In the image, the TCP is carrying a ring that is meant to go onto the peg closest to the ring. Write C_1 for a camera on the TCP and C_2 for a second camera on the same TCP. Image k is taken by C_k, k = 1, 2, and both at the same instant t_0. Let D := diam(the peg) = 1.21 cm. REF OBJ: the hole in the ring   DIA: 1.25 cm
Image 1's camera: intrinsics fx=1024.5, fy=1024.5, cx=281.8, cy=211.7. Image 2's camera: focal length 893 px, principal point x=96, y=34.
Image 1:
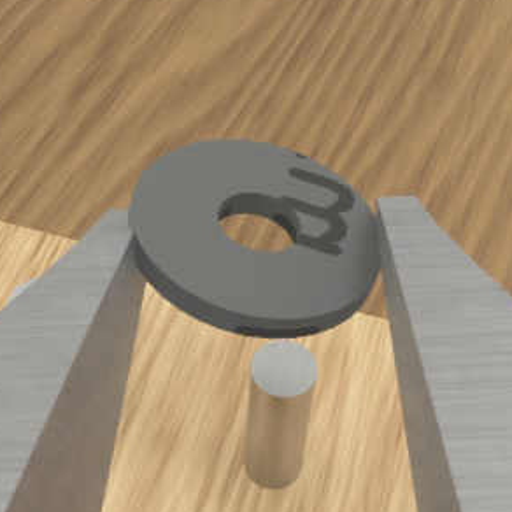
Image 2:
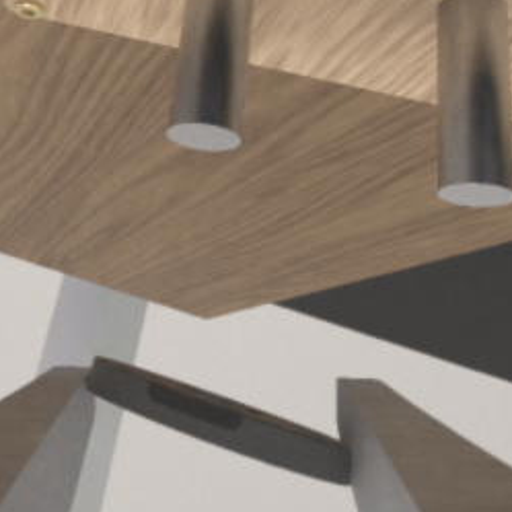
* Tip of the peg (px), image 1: x=284, y=368
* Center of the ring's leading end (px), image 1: x=253, y=242
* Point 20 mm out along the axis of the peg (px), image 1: x=291, y=302
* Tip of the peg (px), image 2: x=203, y=137
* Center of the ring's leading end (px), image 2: x=223, y=400
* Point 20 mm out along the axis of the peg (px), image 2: x=189, y=259
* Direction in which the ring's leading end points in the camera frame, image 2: [0.31, -0.90, 0.29]
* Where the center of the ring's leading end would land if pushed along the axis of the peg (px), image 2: x=248, y=134
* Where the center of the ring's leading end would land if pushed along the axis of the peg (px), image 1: x=244, y=384
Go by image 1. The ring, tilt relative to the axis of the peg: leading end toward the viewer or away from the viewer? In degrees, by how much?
Toward, 8 degrees
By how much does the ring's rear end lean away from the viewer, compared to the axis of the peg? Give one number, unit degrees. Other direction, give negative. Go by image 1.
8
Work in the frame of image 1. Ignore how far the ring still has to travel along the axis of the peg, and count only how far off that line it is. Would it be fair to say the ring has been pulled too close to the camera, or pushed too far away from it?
pulled
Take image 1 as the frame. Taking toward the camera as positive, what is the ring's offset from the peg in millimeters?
4 mm
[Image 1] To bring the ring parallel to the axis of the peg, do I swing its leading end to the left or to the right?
Right
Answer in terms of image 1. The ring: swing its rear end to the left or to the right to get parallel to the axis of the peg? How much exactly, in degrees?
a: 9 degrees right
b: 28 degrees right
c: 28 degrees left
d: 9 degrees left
d
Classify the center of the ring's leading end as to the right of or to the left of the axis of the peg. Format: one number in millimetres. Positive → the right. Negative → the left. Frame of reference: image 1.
-7
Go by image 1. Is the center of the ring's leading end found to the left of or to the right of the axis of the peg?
Left
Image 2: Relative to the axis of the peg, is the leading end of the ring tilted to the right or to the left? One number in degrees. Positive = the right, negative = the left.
10
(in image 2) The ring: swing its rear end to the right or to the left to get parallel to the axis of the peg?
Right
